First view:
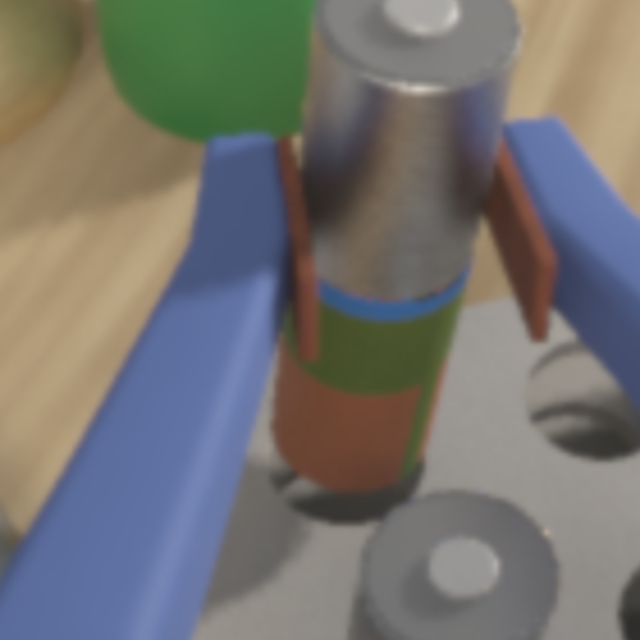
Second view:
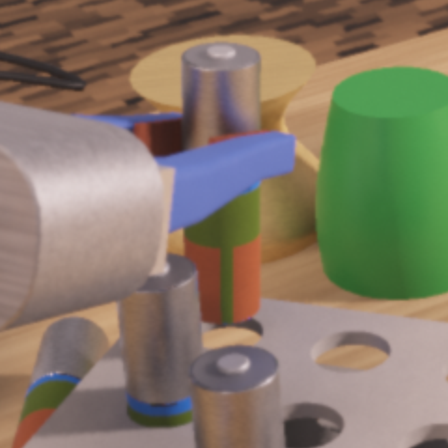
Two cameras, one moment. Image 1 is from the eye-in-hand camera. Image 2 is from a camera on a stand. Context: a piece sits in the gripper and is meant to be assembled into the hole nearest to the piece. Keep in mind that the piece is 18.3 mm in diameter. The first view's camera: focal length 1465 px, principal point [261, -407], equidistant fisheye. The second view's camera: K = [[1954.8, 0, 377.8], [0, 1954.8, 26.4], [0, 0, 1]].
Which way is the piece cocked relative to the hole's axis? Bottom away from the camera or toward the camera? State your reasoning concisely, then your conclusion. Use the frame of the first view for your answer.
If it were straight, the piece would be seen about 30° from end-on
It's seen about 34° from end-on
Its top leans 34 - 30 = 4° away from the camera, so its bottom points toward the camera
Final answer: Toward
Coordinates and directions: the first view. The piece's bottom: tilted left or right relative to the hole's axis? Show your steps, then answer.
Bottom at [349, 429]
50 mm back along its center line: [400, 136]
If it were straight, that would be at [378, 159]
The difference has a component of 19.7 px right
At about 10.87 px/mm, that's 19.7 / 10.87 = 1.8 mm
Its top leans asin(1.8 / 50) = 2° that way, so its bottom points left
Final answer: Left
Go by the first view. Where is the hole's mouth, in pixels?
[345, 458]
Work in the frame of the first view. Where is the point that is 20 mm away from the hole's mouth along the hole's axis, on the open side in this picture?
[355, 374]
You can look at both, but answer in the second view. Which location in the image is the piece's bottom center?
[222, 307]
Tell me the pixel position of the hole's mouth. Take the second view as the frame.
[224, 333]
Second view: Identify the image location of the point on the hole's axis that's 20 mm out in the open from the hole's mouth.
[218, 260]
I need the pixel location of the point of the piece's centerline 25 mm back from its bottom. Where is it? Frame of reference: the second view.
[221, 213]
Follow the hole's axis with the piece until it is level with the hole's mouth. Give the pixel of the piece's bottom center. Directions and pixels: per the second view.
[224, 333]
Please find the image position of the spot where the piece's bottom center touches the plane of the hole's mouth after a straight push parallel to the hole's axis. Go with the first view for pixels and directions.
[346, 458]
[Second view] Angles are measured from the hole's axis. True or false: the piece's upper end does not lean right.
false
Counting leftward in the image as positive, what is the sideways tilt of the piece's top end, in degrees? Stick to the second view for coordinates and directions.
-4°
